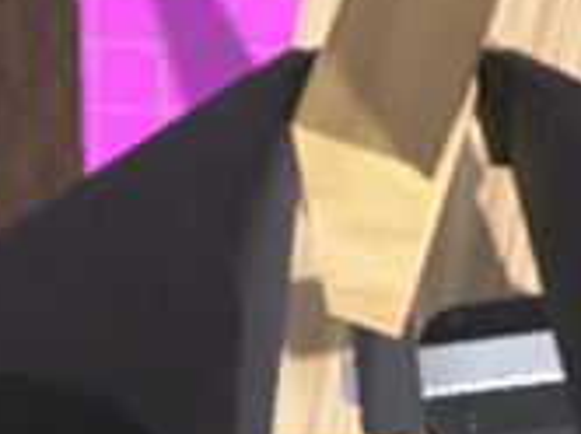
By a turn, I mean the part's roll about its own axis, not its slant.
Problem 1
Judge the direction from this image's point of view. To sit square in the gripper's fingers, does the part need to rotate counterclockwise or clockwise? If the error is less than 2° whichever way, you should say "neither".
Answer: counterclockwise
